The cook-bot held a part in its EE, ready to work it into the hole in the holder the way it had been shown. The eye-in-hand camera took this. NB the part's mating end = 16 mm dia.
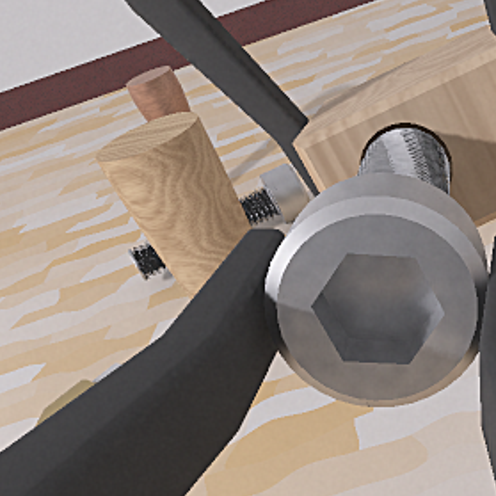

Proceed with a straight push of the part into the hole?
Yes. It's lined up and straight, so push it straight in.
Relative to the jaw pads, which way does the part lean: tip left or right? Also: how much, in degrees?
6 deg left
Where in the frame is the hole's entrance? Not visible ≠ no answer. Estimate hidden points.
(406, 168)
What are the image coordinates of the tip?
(407, 168)
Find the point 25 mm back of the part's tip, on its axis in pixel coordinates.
(400, 199)
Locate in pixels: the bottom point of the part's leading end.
(409, 207)
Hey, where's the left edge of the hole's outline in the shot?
(359, 169)
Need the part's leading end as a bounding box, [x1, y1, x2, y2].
[367, 129, 446, 206]
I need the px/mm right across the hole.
5.5
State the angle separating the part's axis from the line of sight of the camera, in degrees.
12
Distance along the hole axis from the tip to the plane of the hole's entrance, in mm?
Hard to tell from nearly end-on: roughly 0 to 13 mm. A look from the side would settle it.
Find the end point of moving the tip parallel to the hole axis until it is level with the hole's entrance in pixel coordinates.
(407, 168)
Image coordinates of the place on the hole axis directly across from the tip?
(406, 168)
